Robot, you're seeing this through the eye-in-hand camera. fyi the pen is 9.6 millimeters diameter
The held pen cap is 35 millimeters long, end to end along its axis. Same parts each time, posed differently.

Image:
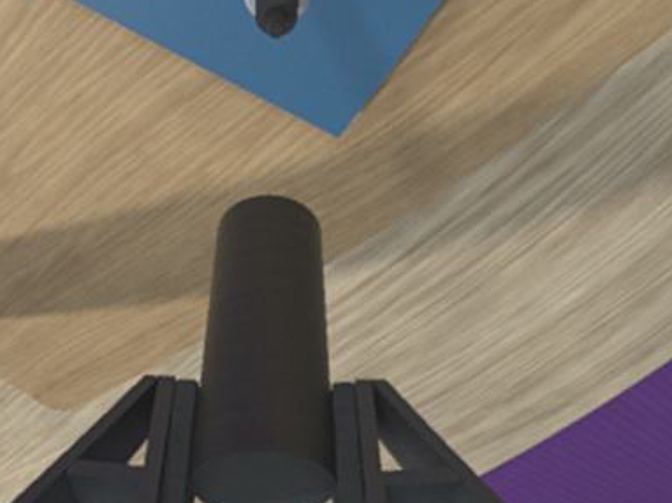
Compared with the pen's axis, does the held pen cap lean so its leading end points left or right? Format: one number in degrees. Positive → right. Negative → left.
0
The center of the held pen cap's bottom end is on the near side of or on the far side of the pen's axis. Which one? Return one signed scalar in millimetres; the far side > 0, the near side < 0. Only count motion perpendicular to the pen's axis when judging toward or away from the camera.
0.0

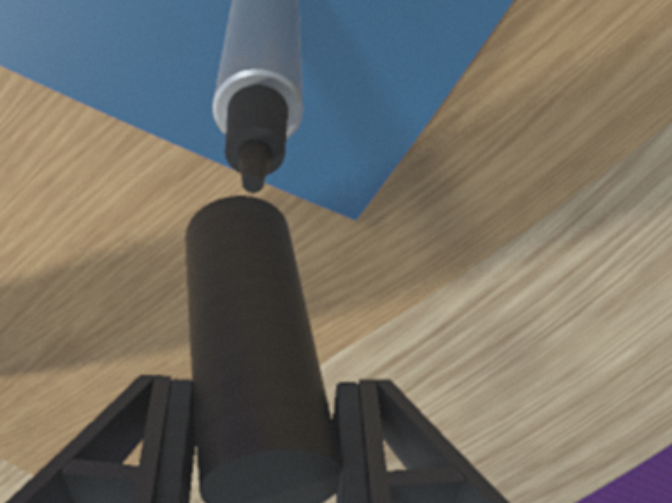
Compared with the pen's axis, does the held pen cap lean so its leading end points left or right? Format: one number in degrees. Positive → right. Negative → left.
-8
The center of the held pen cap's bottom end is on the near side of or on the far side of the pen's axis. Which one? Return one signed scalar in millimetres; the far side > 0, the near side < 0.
-0.1

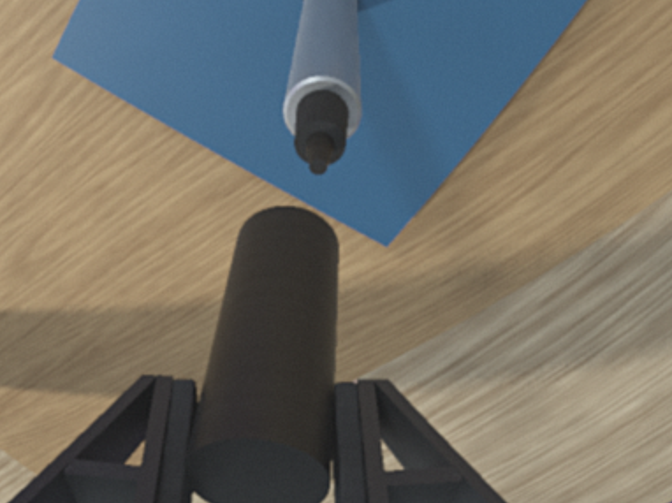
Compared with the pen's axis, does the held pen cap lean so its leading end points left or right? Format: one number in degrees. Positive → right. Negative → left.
0
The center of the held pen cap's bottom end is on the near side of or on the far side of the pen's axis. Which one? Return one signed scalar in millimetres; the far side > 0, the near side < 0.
-3.6

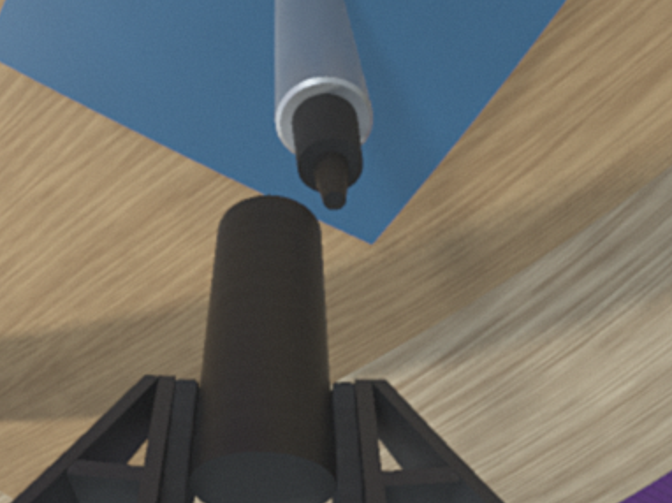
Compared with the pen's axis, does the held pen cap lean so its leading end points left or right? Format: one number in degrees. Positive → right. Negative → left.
1
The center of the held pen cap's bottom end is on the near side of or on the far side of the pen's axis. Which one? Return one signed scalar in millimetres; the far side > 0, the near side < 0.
2.9

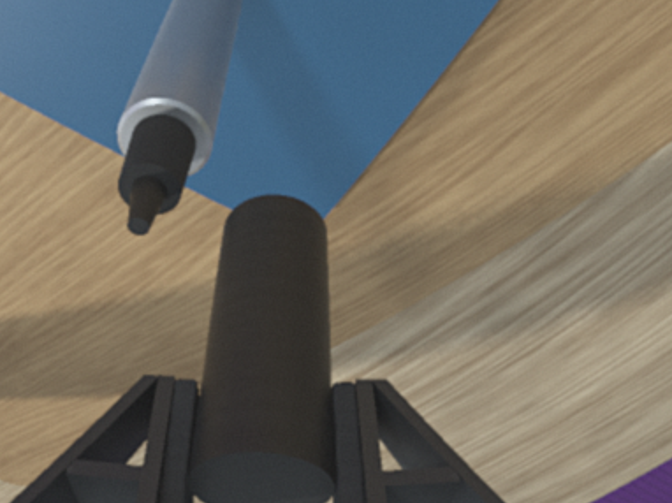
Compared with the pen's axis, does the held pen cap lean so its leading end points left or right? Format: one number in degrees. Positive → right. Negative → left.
0

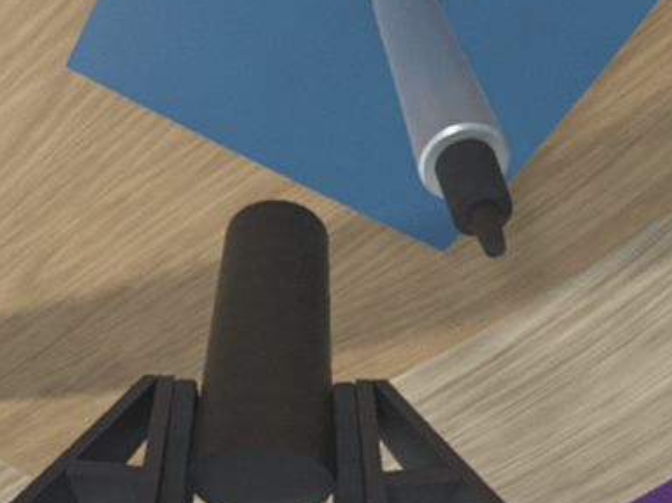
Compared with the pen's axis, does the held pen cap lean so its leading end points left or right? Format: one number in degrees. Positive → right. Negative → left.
1
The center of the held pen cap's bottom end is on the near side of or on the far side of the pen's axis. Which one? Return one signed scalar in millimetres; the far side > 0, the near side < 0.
-8.8

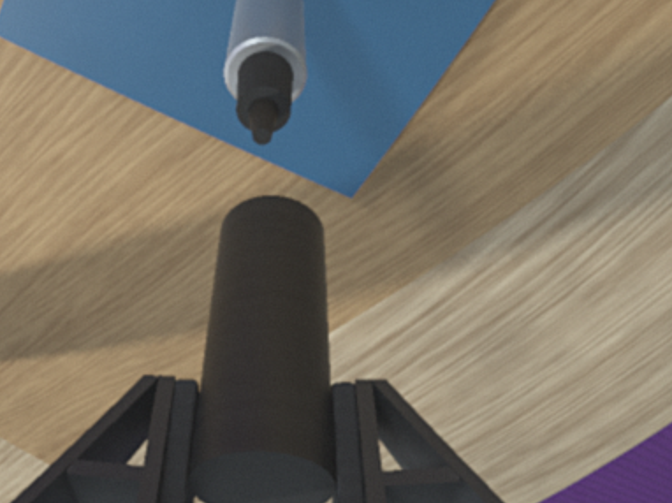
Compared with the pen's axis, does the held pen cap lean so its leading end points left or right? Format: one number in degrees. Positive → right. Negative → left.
1
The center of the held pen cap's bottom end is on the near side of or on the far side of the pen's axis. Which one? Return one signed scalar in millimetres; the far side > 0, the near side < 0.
-0.4
